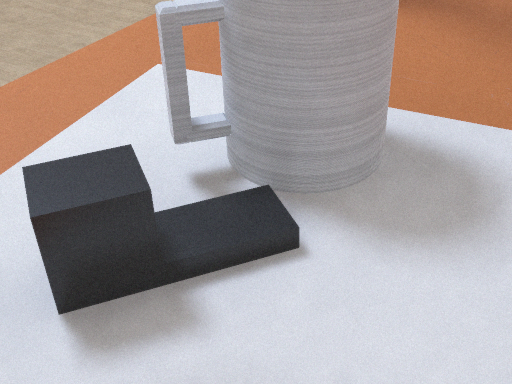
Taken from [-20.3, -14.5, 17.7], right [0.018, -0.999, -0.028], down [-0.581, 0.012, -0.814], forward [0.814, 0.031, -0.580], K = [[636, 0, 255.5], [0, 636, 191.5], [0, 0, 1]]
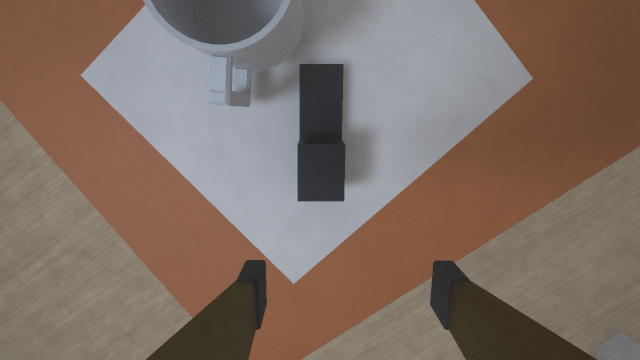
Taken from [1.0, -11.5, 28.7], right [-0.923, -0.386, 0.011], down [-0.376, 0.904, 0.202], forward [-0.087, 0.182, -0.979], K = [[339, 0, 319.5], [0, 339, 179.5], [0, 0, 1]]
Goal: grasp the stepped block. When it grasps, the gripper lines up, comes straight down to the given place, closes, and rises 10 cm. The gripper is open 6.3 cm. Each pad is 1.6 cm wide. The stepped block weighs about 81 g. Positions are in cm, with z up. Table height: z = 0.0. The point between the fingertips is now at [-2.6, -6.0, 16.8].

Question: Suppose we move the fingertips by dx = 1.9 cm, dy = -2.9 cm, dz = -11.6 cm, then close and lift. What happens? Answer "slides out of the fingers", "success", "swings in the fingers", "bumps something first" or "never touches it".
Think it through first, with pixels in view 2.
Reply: Open fingertips: [279, 154] and [369, 154]
Their height above the table: 5.1 cm
Way in: clear.
Between the pads: nothing. They close 0.4 cm short of it.
Answer: never touches it
